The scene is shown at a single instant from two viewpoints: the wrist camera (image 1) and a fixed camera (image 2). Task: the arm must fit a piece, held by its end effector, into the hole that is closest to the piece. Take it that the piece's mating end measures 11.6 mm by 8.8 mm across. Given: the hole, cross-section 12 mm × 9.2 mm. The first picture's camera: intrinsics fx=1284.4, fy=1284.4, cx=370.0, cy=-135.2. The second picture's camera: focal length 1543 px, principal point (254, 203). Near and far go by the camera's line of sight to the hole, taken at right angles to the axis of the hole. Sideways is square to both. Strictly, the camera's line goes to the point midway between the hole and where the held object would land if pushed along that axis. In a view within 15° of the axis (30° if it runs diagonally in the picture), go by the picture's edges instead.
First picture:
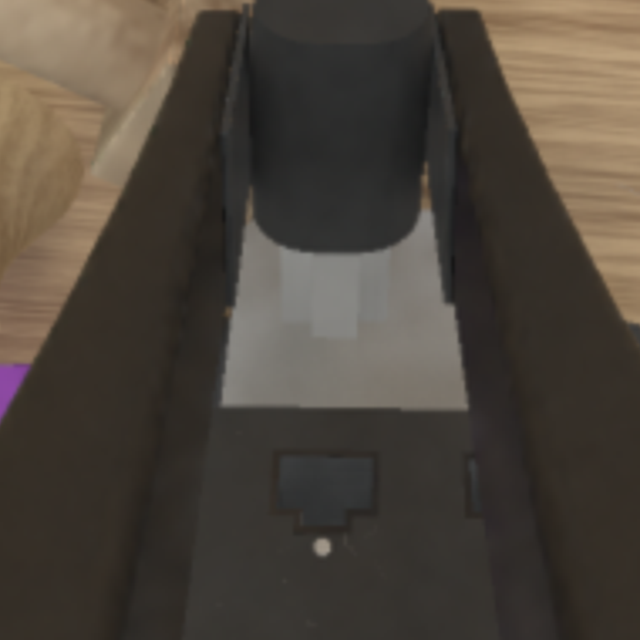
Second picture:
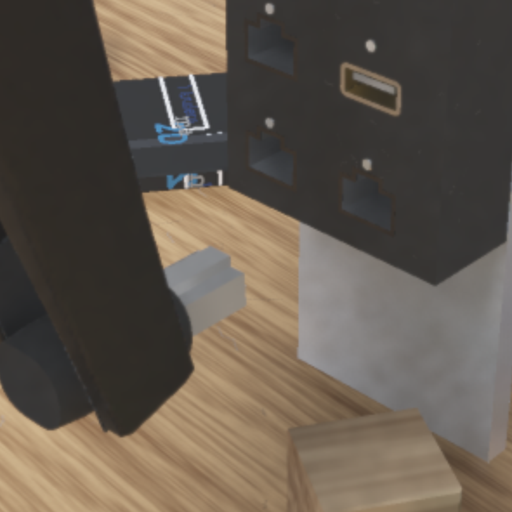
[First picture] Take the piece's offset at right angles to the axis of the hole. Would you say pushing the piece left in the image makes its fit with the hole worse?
No

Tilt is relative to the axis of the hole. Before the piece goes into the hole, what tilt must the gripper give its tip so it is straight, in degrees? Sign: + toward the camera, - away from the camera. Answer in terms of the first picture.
-2°

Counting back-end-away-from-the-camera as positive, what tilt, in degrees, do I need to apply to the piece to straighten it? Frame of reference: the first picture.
-2 degrees

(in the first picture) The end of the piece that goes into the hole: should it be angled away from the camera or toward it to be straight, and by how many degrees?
Away from the camera, 2°
